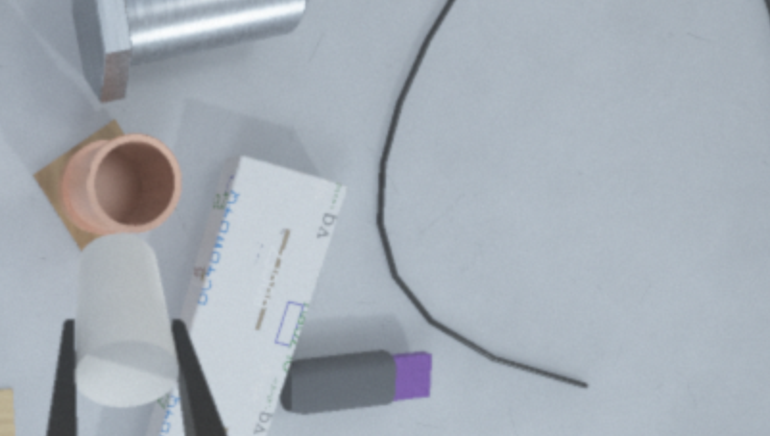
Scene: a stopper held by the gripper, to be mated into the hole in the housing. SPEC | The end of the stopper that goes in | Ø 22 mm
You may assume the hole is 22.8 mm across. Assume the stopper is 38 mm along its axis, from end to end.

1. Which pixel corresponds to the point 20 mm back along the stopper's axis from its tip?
(121,319)

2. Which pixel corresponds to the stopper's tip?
(116,265)

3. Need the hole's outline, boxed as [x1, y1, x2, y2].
[94, 141, 174, 226]

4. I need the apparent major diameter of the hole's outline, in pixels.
85

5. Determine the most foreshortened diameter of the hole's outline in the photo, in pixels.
80

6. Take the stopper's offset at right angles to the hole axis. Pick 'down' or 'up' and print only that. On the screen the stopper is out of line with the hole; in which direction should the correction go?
up

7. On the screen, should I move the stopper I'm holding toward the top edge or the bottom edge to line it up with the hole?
top

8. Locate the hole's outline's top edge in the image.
(136,140)

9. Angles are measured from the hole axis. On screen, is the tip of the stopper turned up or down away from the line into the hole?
up

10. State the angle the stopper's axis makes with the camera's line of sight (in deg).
40.8

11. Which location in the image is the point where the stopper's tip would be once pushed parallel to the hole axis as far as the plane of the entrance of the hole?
(107,261)

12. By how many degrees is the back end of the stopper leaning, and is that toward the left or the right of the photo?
5.3°, toward the left.
